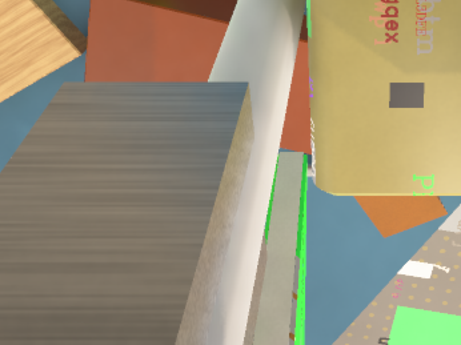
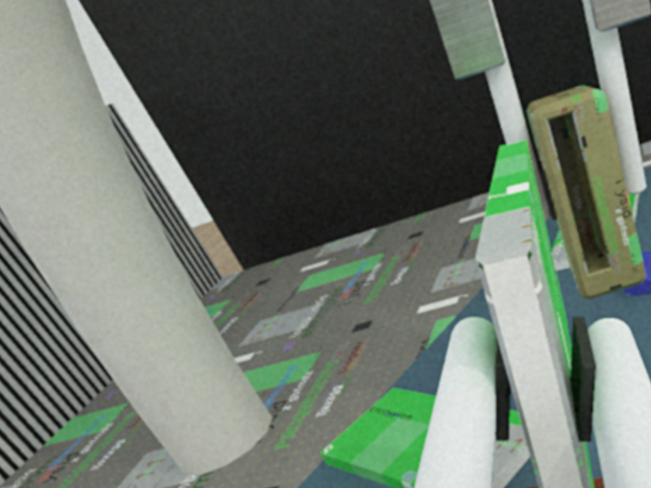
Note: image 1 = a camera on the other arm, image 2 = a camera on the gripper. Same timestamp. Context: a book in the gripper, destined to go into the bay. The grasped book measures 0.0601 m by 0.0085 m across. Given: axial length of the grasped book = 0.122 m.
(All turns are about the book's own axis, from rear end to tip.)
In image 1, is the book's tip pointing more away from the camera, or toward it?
toward
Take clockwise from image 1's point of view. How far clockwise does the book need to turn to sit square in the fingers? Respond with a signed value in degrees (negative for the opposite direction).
-13.9
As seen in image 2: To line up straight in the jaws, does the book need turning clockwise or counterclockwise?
clockwise
